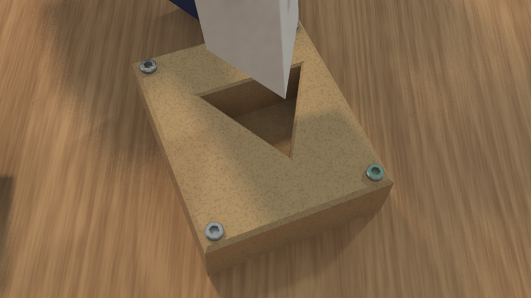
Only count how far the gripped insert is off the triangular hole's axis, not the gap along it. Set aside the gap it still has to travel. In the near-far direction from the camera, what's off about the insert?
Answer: It's too far from the camera.

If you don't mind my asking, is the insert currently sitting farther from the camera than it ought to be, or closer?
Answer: farther

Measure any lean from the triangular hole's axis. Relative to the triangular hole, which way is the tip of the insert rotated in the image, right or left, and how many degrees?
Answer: Right, 6 degrees

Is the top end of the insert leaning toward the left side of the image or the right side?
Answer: Left side

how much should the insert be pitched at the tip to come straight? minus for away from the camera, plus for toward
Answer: +3°

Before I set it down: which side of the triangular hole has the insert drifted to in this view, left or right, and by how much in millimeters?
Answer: Left, 1.4 millimeters

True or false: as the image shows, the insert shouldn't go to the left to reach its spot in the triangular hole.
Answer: True

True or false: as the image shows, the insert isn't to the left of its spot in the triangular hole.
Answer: False
